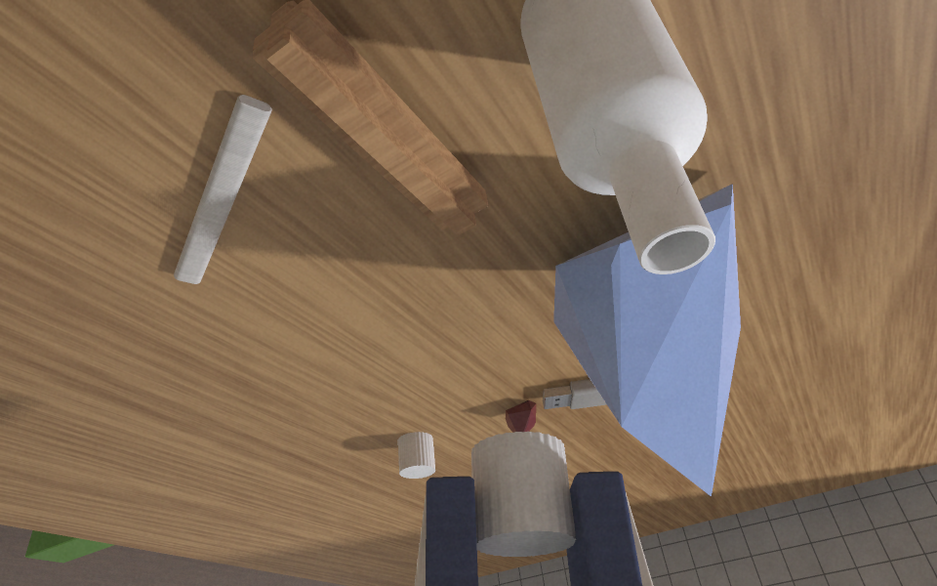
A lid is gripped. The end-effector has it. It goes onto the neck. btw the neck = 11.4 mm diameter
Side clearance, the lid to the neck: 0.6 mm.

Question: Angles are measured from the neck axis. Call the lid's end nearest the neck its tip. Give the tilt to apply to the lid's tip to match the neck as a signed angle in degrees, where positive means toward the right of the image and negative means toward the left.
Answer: -4.5°
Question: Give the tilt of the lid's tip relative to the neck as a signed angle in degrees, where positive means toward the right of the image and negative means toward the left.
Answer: +4.5°
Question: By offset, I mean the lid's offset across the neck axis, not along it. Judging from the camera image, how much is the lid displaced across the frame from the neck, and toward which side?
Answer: 33.6 mm toward the left
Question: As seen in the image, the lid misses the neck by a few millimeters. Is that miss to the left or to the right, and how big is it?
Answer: To the left, 33.6 mm
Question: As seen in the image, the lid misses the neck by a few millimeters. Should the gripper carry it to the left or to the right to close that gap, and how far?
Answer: To the right, 33.6 mm
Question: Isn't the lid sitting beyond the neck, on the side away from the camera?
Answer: Yes
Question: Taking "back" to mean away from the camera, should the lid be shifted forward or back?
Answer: forward
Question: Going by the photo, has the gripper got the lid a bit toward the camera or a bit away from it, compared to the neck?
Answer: A bit away from the camera, 29.3 mm.
